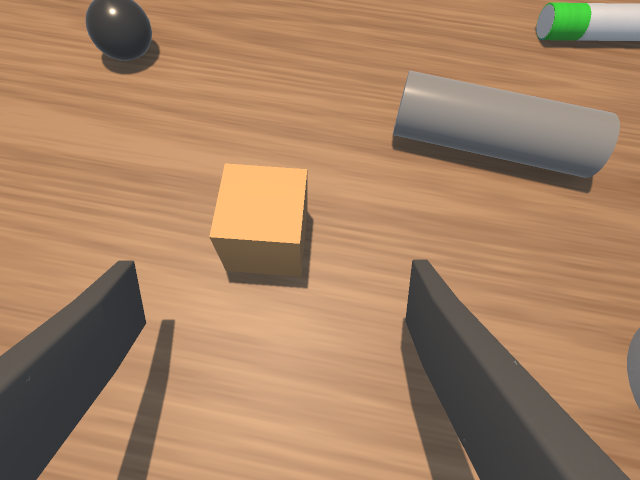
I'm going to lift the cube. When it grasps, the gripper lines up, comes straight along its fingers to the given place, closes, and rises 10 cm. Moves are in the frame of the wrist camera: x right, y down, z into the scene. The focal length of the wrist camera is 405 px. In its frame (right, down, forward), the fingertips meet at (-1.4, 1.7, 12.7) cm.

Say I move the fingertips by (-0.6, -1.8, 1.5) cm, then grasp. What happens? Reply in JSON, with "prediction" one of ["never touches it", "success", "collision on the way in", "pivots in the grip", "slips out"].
{"prediction": "success"}
